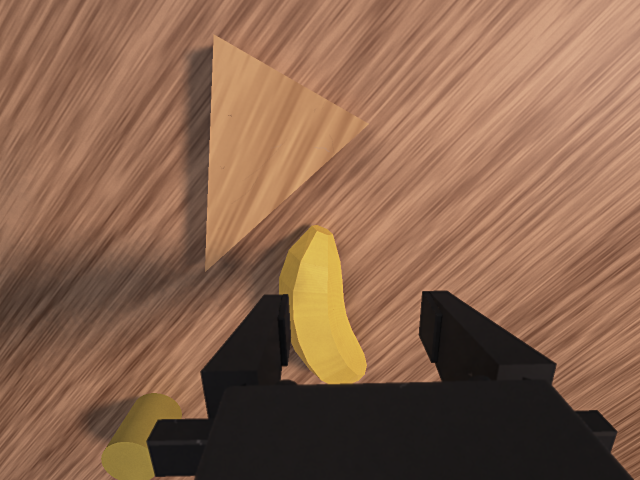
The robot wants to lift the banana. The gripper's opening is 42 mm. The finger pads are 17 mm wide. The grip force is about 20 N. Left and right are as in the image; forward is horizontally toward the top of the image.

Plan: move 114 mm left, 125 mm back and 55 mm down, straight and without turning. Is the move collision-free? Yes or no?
No
